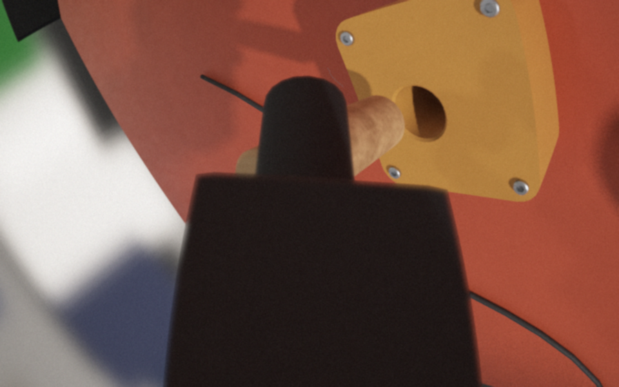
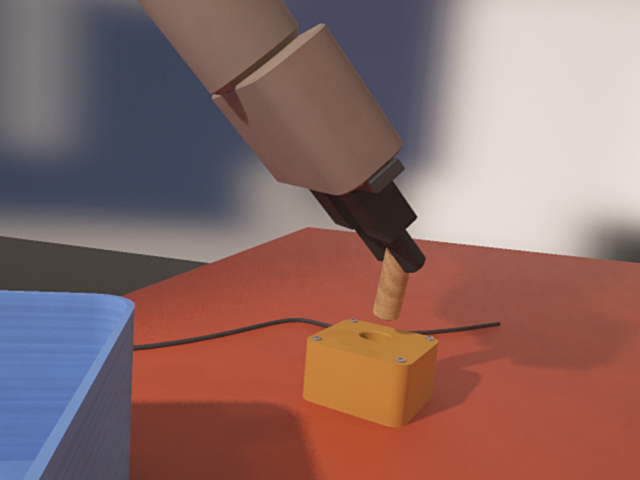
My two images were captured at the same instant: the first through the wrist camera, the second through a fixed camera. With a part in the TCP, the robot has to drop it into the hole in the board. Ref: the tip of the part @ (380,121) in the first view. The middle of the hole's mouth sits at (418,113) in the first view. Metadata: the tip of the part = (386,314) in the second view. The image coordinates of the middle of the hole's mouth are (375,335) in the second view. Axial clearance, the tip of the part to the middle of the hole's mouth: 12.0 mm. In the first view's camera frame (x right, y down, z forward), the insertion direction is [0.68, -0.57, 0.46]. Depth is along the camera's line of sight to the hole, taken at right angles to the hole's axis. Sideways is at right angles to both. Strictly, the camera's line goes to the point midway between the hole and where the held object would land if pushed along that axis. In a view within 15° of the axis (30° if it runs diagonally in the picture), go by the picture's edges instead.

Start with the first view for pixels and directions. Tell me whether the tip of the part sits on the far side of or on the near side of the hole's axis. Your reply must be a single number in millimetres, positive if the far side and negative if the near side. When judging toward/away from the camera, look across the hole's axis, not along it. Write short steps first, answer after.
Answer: The first view: tip at (380,121), hole at (418,113)
The second view: tip at (386,314), hole at (375,335)
Let g be the gap along the axis, d the offset away from the first view's camera, and s the offset downward in the first view
s ≈ -5.0 mm
In the first view it looks 9.0 mm out along the axis: 0.64 g + 0.77 d + 0.03 s = 9.0
In the second view it looks 12.2 mm out along the axis: 0.95 g + 0.3 d - 0.04 s = 12.2
Solving: g = 12.0 mm, d = 1.9 mm
So: 1.9
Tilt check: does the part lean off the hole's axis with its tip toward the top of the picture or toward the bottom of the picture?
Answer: down
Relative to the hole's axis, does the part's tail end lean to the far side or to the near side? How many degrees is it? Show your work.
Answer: Tip at (380,121)
10 mm back along its center line: (362,132)
If it were straight, that would be at (358,139)
The difference has a component of 6.8 px to the near side
At about 2.6 px/mm, that's 6.8 / 2.6 = 2.6 mm
Its tail end leans asin(2.6 / 10) = 15° that way, so its tip points to the far side
So: 15 degrees to the near side
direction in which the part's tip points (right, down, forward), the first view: [0.61, -0.42, 0.67]
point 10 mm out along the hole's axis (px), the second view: (377,318)
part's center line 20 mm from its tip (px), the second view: (393,282)
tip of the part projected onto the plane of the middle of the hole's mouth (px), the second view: (383,335)
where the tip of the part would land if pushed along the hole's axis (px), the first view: (403,103)
